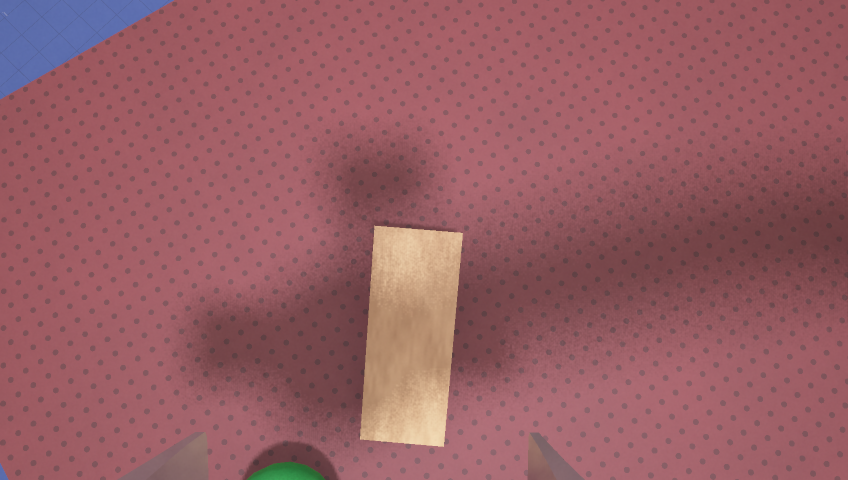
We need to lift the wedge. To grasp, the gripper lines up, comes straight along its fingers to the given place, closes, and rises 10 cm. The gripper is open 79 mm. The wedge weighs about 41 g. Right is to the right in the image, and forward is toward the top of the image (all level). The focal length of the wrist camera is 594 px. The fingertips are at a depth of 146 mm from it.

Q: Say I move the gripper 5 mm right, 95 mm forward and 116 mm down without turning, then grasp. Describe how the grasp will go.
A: The fingers miss it, and close on air.

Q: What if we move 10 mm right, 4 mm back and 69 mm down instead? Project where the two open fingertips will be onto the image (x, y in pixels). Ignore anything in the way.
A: (303, 428) and (523, 429)
